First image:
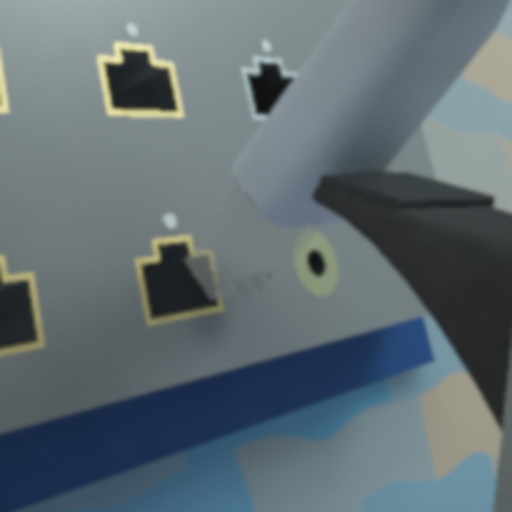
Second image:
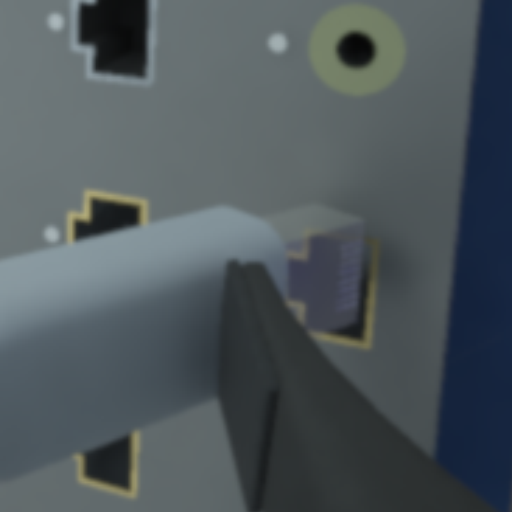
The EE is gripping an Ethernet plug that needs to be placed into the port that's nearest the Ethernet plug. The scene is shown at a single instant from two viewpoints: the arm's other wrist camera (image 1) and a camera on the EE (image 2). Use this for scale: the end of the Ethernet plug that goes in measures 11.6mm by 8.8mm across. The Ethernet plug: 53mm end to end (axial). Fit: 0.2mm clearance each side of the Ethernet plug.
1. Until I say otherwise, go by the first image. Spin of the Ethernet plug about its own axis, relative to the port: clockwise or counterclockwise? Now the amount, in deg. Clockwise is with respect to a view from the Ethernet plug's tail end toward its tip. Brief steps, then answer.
Across its tip, its midline runs from (210, 251) to (246, 302)
Matched to the port, that would run from (211, 251) to (246, 302)
So it's rolled about 1° counterclockwise
Final answer: counterclockwise, 1 deg

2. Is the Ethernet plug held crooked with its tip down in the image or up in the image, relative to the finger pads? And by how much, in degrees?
down, 56 deg

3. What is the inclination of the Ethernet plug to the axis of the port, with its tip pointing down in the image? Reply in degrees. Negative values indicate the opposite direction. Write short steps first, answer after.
Tip at (228, 276)
30 mm back along its center line: (355, 106)
If it were straight, that would be at (409, 216)
The difference has a component of 123.9 px up in the image
At about 8.57 px/mm, that's 123.9 / 8.57 = 14.5 mm
Its tail end leans asin(14.5 / 30) = 29° that way, so its tip points down in the image
Final answer: +29

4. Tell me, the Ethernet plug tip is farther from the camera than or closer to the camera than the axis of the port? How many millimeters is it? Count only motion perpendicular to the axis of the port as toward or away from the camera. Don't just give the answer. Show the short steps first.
The first image: tip at (228, 276), port at (180, 285)
The second image: tip at (337, 261), port at (337, 288)
Let g be the gap along the axis, d the offset away from the first image's camera, and s the offset downward in the first image
s ≈ 0.8 mm
In the first image it looks 6.2 mm out along the axis: 0.68 g + 0.74 d = 6.2
In the second image it looks -2.7 mm out along the axis: 0.42 g - 0.84 d - 0.34 s = -2.7
Solving: g = 3.9 mm, d = 4.8 mm
Final answer: farther, 4.8 mm

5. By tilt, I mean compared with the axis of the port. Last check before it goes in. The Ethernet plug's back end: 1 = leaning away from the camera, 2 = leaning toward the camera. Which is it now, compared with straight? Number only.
1
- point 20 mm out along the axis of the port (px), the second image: (305, 366)
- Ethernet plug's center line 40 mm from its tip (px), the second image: (50, 352)
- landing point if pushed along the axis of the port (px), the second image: (342, 248)
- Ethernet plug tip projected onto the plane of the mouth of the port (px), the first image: (208, 282)
